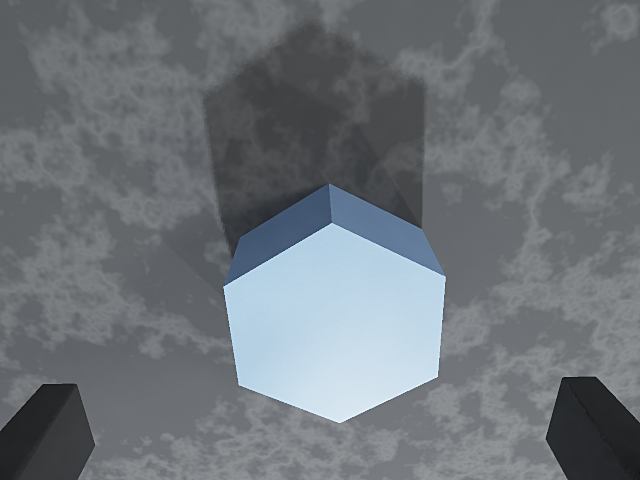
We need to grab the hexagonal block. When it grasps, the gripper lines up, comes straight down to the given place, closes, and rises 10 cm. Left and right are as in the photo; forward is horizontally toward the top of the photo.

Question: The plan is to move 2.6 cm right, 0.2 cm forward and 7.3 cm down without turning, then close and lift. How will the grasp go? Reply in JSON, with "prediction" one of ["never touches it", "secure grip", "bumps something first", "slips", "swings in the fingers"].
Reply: {"prediction": "bumps something first"}
